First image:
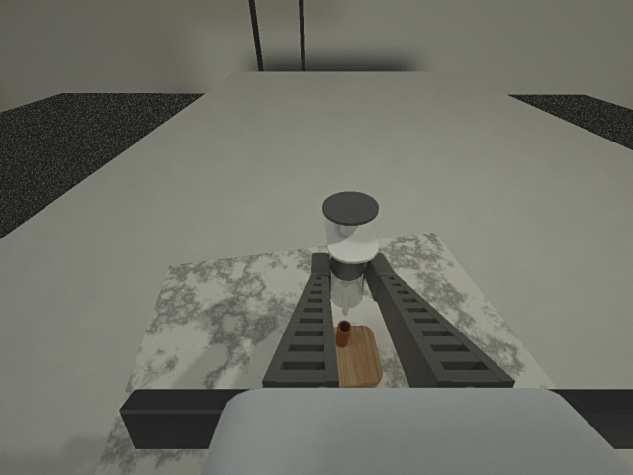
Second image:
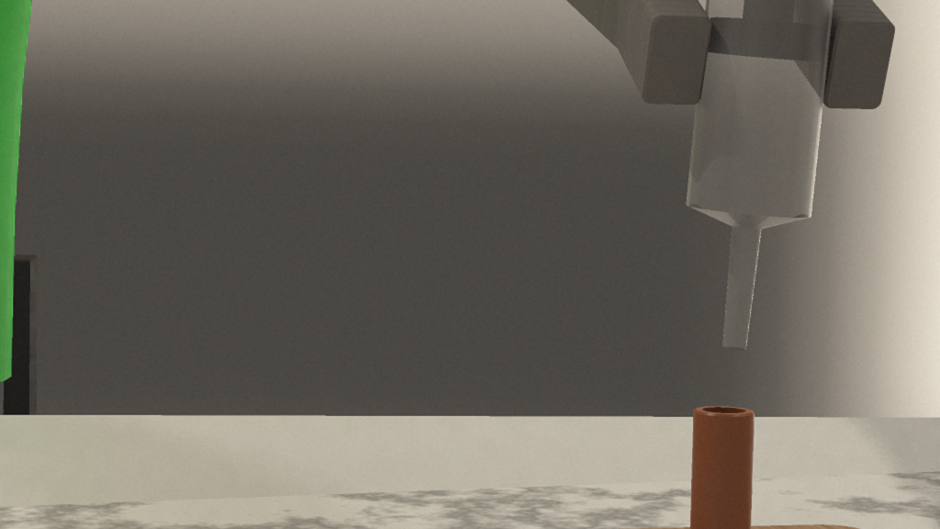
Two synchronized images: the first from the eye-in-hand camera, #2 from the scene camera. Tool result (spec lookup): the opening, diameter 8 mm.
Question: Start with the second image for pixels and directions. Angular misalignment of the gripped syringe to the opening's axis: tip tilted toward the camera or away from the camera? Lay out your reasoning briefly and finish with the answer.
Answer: If it were straight, the gripped syringe would be seen about 84° from end-on
It's seen about 82° from end-on
Its tail end leans 84 - 82 = 2° toward the camera, so its tip points away from the camera
Final answer: Away

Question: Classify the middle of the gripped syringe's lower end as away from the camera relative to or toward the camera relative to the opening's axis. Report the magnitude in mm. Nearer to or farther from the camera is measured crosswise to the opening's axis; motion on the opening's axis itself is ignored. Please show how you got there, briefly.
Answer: The second image: tip at [734, 348], opening at [724, 410]
The first image: tip at [345, 313], opening at [344, 326]
Let g be the gap along the axis, d the offset away from the second image's camera, and s the offset to the right in the second image
s ≈ 1.5 mm
In the second image it looks 11.0 mm out along the axis: 0.99 g + 0.14 d = 11.0
In the first image it looks 9.4 mm out along the axis: 0.43 g - 0.9 d + 0.01 s = 9.4
Solving: g = 11.8 mm, d = -4.8 mm
Final answer: Toward, 4.8 mm

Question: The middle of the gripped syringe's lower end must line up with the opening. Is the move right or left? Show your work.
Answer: Tip at [734, 348], opening at [724, 410]
Gap along the axis ≈ 11.8 mm
Pushed straight in, it lands at [732, 414]
Its miss has a component of 8.4 px right
Scale that way ≈ 5.62 px/mm
Offset = 8.4 / 5.62 = 1.5 mm
Final answer: Left

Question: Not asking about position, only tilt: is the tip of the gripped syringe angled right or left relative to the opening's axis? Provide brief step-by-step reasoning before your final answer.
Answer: Tip at [734, 348]
50 mm back along its center line: [762, 66]
If it were straight, that would be at [743, 65]
The difference has a component of 19.9 px right
At about 5.75 px/mm, that's 19.9 / 5.75 = 3.5 mm
Its tail end leans asin(3.5 / 50) = 4° that way, so its tip points left
Final answer: Left
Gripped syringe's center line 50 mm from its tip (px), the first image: [347, 269]
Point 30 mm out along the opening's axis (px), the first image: [348, 306]
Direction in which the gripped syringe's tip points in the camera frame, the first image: [0.06, 0.74, 0.66]
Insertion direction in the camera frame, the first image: [0.00, 0.72, 0.70]
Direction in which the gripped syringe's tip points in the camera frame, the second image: [-0.09, 0.99, 0.10]
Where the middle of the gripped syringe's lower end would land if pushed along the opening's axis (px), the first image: [344, 320]

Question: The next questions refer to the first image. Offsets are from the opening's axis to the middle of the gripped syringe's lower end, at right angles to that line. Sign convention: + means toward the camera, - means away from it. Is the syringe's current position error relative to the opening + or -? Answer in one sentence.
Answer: The error is -.

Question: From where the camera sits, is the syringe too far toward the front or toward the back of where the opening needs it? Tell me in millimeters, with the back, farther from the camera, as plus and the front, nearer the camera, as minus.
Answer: +4.8 mm
